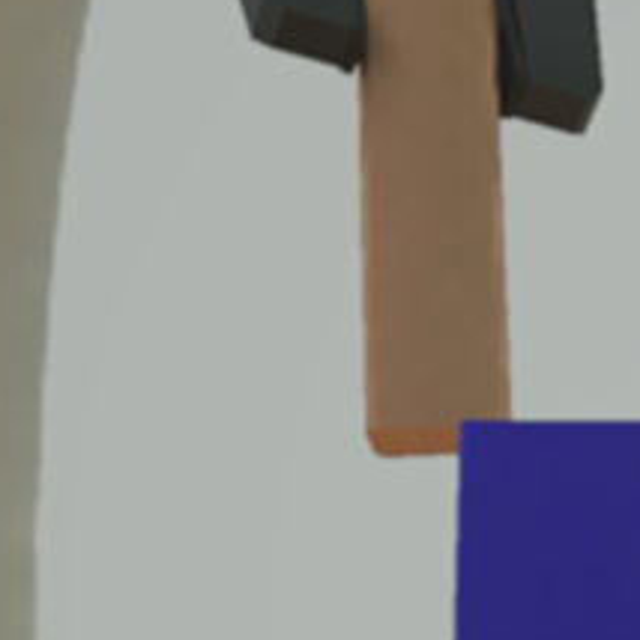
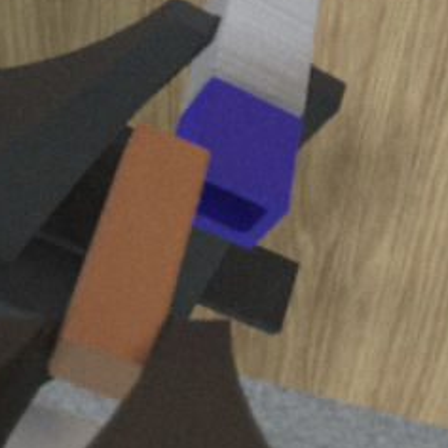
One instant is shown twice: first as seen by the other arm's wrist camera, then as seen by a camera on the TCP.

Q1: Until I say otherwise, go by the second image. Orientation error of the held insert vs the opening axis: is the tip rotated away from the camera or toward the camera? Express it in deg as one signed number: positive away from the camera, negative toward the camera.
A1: +9
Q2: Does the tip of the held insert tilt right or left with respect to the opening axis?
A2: Right
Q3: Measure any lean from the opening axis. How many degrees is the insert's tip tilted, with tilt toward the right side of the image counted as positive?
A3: 2°
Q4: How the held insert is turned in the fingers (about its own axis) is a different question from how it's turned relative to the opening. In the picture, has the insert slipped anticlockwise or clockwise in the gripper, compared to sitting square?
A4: clockwise
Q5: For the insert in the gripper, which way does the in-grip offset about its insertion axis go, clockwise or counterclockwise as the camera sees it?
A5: clockwise
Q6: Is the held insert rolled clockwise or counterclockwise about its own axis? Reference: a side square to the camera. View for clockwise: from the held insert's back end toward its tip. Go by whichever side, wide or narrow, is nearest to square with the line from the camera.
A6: Clockwise
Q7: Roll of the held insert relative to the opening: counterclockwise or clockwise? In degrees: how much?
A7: Counterclockwise, 7°
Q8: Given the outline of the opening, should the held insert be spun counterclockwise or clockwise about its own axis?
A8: Clockwise
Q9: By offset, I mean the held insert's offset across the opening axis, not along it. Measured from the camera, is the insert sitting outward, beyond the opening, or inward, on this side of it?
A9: Inward
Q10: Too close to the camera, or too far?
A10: Too close.
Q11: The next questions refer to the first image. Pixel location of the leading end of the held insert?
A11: (440,440)
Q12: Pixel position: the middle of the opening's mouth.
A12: (580,436)
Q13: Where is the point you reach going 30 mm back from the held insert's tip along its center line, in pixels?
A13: (430,94)
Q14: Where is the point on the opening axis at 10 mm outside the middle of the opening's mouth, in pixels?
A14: (582,305)
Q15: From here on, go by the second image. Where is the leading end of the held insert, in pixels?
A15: (167,154)
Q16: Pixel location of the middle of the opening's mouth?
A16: (223,209)
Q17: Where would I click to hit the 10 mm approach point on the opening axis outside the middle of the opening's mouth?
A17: (212,265)
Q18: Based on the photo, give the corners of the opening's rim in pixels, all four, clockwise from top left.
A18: (200,179), (269,211), (245,236), (177,206)
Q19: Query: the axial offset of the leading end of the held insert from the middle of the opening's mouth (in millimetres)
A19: 1.0 mm
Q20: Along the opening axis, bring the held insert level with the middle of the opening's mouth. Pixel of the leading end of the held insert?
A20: (168,149)
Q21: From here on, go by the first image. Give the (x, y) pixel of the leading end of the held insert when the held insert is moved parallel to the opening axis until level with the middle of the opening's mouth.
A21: (440,453)
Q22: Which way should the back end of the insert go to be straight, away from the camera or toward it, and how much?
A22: Toward the camera, 8 degrees.
